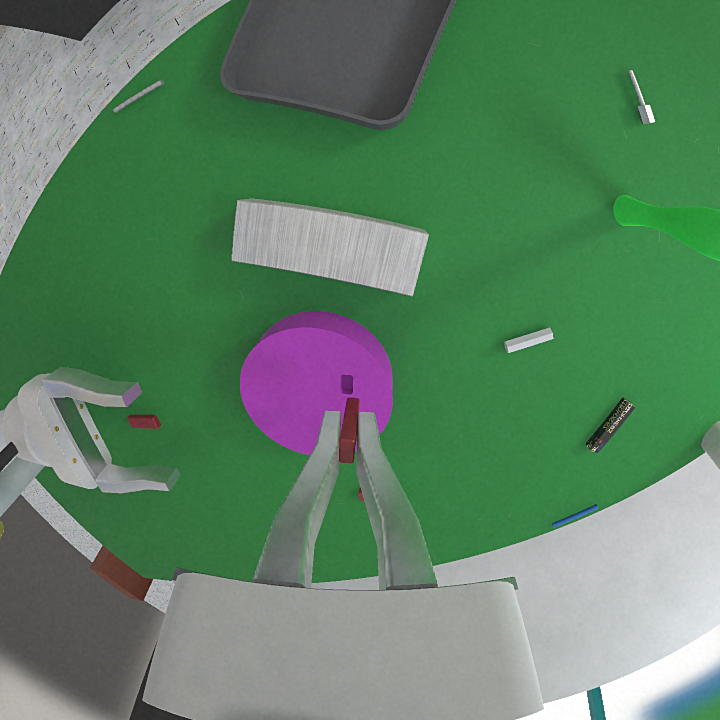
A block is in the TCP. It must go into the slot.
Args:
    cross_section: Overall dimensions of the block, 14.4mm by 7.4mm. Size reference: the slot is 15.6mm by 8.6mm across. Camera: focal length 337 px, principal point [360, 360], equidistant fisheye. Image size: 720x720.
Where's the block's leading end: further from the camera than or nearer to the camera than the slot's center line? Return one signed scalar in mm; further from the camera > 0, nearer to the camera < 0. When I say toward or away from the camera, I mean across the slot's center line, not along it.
-8.2
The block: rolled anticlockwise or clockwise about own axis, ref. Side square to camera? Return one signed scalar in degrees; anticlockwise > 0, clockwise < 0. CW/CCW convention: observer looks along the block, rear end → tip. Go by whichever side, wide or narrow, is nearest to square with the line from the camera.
4
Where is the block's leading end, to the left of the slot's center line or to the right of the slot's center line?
right
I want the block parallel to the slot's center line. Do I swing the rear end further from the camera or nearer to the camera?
further
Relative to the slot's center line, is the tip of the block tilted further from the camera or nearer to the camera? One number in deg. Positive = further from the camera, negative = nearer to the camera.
6
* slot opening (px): [346, 384]
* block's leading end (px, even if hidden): [352, 407]
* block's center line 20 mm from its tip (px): [350, 427]
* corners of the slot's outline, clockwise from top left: [340, 374], [353, 375], [352, 394], [340, 393]
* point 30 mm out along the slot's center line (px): [341, 411]
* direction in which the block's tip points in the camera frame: [0.05, -0.38, 0.92]
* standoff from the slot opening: 35.1 mm
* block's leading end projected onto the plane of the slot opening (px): [358, 376]
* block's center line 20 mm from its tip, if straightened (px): [349, 430]
